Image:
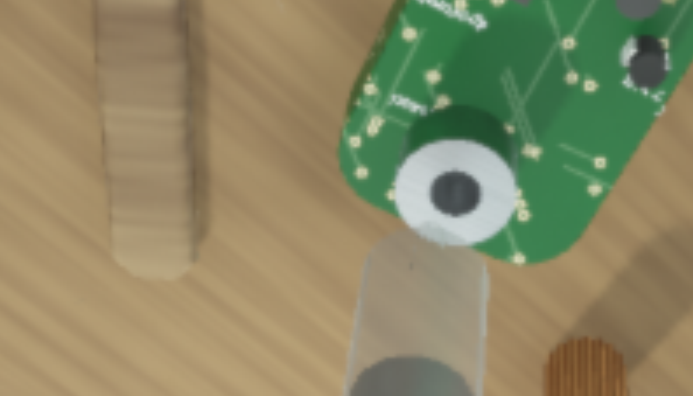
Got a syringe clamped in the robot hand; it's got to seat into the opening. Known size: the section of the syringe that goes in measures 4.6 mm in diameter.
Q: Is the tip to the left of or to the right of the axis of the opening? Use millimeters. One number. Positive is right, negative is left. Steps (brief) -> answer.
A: Tip at (430, 230), opening at (455, 193)
Gap along the axis ≈ 10.7 mm
Pushed straight in, it lands at (434, 193)
Its miss has a component of 21.4 px left
Scale that way ≈ 6.29 px/mm
Offset = 21.4 / 6.29 = 3.4 mm
Final answer: -3.4
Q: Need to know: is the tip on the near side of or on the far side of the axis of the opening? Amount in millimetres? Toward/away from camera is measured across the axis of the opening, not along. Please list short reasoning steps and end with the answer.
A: Tip at (430, 230), opening at (455, 193)
Gap along the axis ≈ 10.7 mm
Pushed straight in, it lands at (434, 193)
Its miss has a component of 2.1 px to the far side
Scale that way ≈ 5.43 px/mm
Offset = 2.1 / 5.43 = 0.4 mm
Final answer: Far side, 0.4 mm
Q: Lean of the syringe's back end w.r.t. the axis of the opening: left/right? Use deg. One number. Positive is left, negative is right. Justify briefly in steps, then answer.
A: Tip at (430, 230)
30 mm back along its center line: (418, 346)
If it were straight, that would be at (418, 346)
The difference has a component of 0.0 px right
At about 7.24 px/mm, that's 0.0 / 7.24 = 0.0 mm
Its back end leans asin(0.0 / 30) = 0° that way
Final answer: 0
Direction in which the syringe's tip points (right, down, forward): [0.05, -0.61, 0.79]
